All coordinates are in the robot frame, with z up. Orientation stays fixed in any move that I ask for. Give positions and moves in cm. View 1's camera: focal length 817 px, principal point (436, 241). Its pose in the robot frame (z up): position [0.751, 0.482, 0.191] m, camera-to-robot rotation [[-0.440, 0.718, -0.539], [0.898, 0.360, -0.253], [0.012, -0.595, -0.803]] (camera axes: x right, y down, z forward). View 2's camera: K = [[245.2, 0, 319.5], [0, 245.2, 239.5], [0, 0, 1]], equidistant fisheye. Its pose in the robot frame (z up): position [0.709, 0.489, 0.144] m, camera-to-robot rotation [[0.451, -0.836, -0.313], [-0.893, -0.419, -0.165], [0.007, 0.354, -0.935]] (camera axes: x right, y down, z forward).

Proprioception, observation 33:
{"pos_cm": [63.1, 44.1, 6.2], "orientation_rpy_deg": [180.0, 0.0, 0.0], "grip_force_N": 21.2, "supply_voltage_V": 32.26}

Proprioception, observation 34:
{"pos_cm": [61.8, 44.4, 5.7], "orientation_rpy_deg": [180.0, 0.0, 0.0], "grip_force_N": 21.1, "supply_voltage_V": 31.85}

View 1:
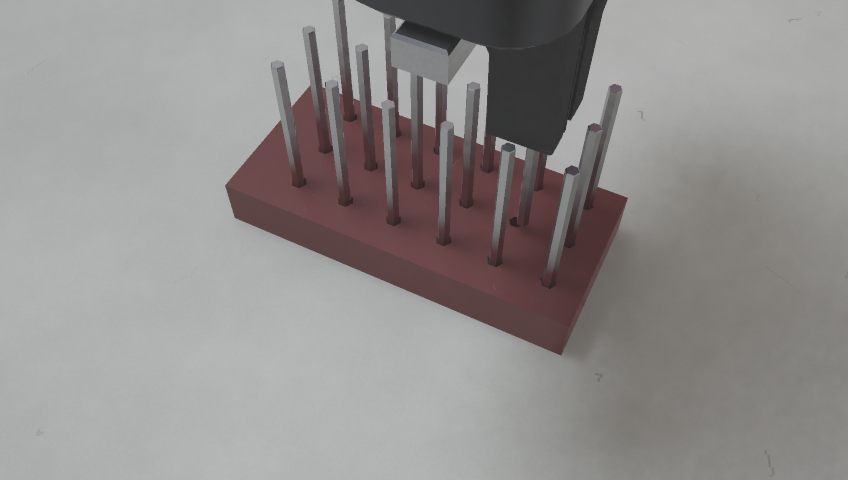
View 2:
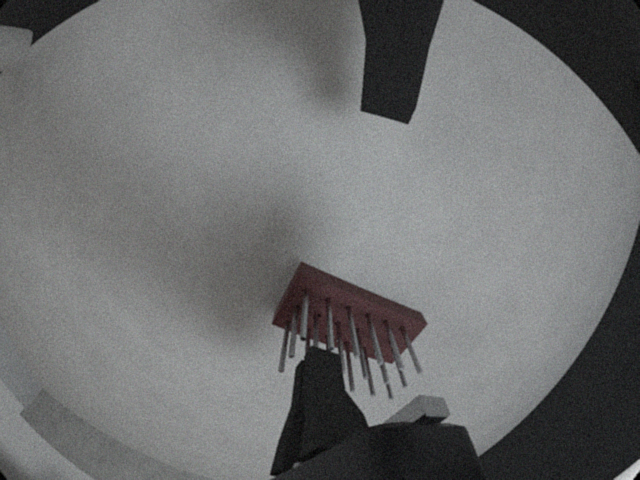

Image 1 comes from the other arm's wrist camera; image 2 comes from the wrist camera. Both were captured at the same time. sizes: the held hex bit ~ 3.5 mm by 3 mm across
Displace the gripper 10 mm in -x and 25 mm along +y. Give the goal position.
[60.8, 46.9, 5.7]
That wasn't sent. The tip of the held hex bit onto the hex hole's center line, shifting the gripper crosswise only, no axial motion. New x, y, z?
[61.6, 44.2, 5.7]
